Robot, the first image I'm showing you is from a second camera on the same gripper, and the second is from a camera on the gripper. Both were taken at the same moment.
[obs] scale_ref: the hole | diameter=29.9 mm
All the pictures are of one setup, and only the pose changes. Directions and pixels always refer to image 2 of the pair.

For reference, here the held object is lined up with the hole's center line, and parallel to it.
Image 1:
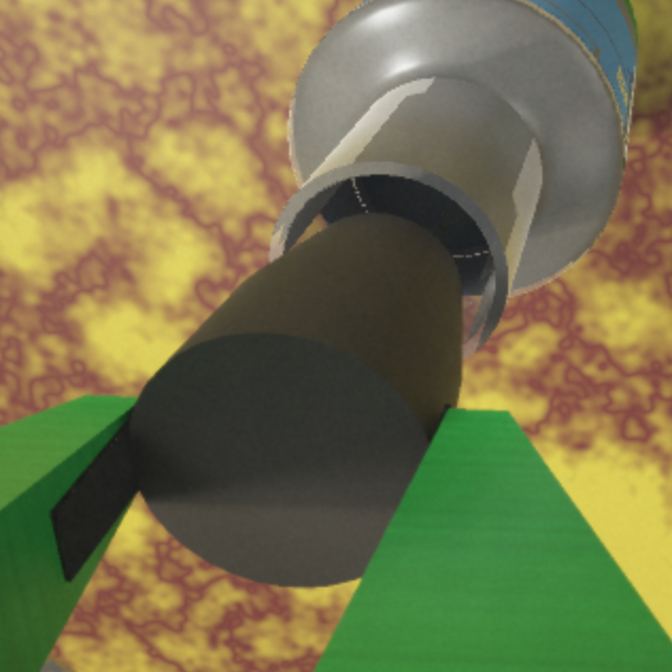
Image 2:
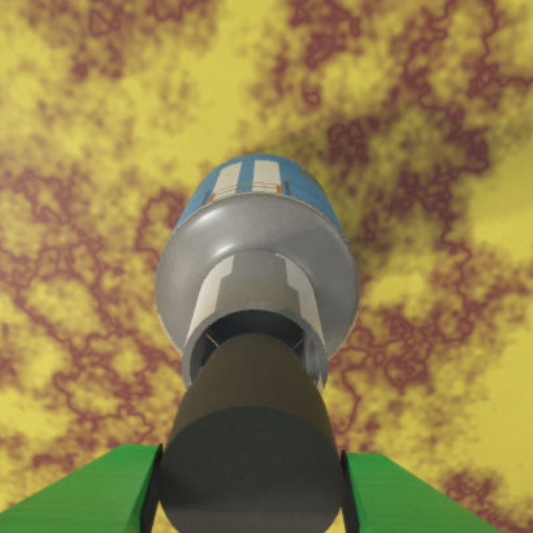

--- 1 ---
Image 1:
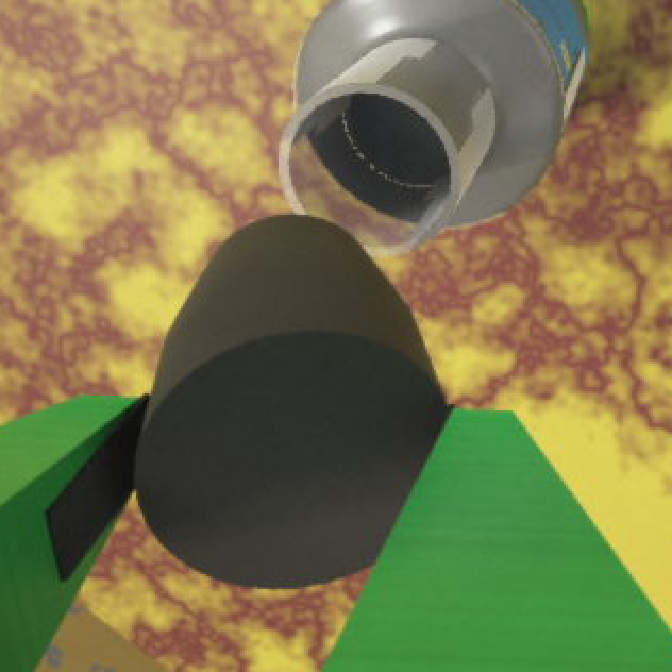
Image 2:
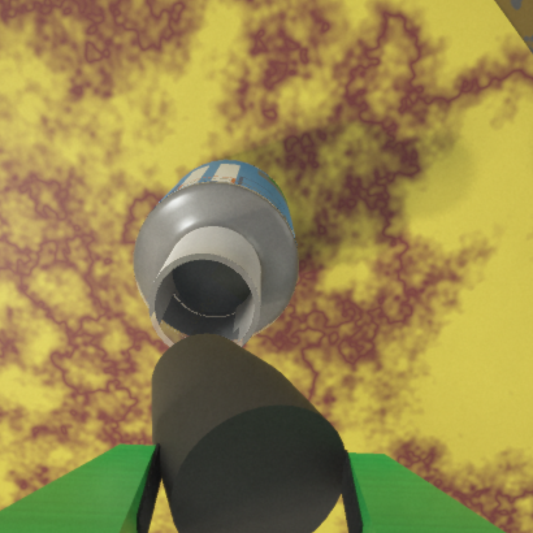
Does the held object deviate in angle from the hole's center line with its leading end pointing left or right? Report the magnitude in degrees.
Left, 20°

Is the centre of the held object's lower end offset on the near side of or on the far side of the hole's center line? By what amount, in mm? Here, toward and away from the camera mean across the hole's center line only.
Near side, 2.1 mm

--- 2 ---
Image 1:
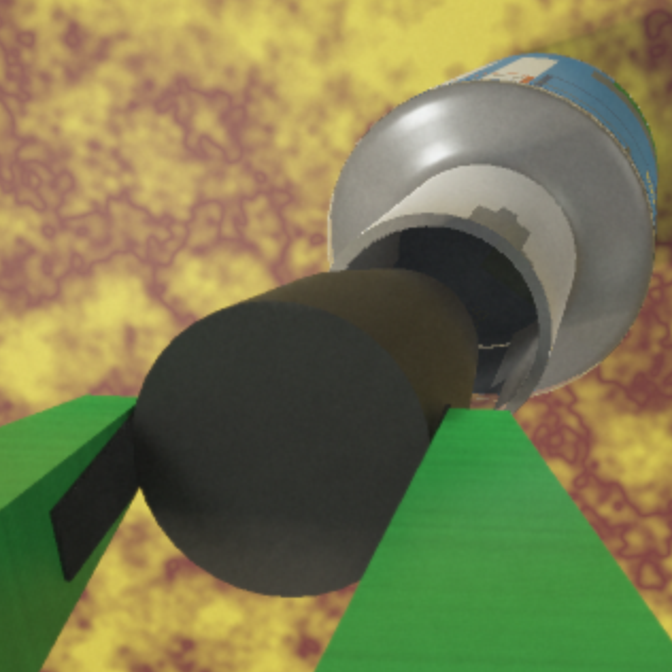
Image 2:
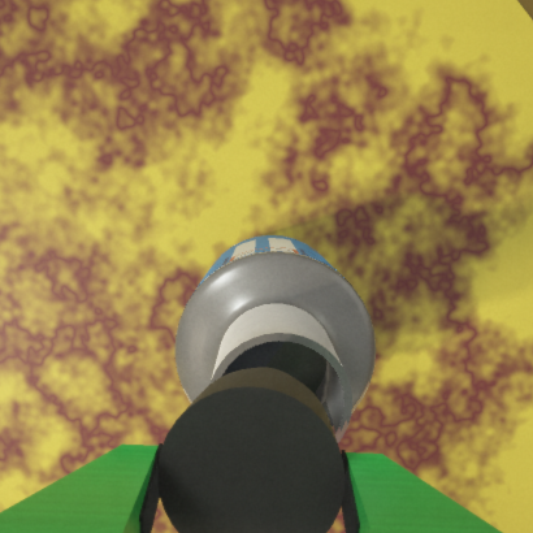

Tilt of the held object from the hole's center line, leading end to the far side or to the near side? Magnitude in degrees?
Far side, 4°

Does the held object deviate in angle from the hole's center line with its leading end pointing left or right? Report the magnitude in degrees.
Right, 3°

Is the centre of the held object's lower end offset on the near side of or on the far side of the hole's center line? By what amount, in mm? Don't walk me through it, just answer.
Far side, 1.2 mm

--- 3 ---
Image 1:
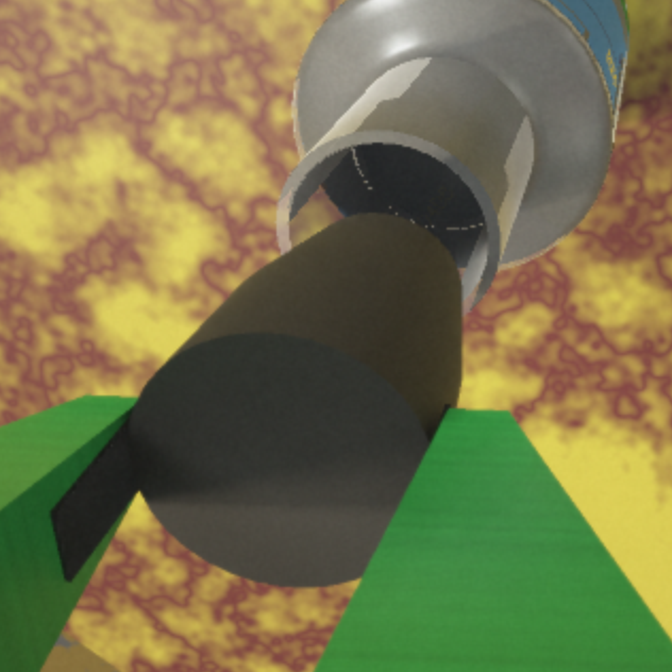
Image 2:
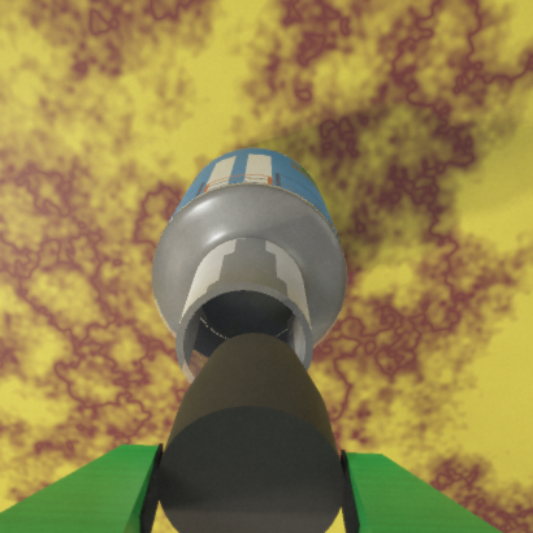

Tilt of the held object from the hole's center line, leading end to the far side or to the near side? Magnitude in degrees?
0°

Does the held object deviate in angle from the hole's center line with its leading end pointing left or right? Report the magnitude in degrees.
0°

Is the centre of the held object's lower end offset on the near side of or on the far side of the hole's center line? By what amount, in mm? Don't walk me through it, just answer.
Far side, 0.6 mm
